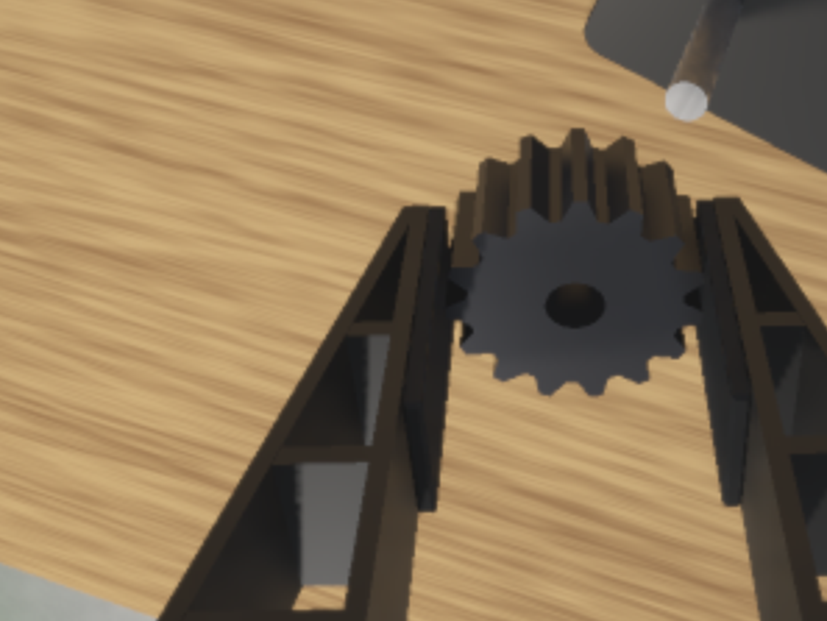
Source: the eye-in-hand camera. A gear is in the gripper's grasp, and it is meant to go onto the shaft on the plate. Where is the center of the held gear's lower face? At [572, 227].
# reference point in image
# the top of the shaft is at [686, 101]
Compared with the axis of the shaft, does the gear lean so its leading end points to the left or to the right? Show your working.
Leading end at [572, 227]
10 mm back along its center line: [574, 277]
If it were straight, that would be at [552, 269]
The difference has a component of 22.7 px to the right
At about 7.84 px/mm, that's 22.7 / 7.84 = 2.9 mm
Its tail end leans asin(2.9 / 10) = 17° that way, so its leading end points to the left
So: Left
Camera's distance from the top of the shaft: 19.1 cm
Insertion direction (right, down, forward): [0.28, -0.46, 0.84]
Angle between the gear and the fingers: 0°
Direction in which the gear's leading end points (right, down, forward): [0.00, -0.55, 0.84]
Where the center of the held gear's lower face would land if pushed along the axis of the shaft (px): [641, 85]
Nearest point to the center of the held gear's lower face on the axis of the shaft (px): [628, 249]
